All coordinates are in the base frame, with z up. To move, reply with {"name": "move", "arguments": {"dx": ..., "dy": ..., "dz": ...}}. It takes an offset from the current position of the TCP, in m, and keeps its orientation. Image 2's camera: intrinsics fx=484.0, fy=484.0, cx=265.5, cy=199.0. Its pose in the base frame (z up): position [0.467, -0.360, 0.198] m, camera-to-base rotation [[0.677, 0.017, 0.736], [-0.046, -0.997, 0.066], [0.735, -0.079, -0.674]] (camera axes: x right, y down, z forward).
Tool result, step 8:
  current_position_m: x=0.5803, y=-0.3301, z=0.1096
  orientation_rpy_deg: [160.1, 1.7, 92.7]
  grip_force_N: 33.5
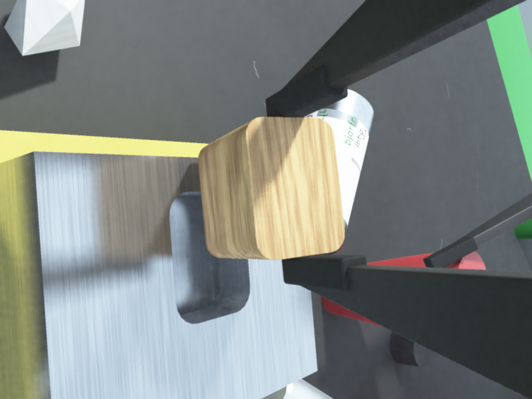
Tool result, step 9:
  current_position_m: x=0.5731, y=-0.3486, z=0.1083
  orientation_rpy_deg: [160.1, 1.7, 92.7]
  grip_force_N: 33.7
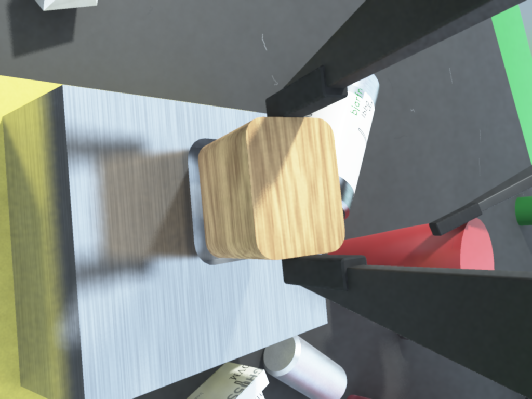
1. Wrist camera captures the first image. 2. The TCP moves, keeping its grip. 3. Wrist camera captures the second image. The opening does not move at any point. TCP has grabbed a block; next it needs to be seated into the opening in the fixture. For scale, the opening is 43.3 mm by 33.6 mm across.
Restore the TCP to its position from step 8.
{"name": "move", "arguments": {"dx": 0.0072, "dy": 0.0185, "dz": 0.0013}}
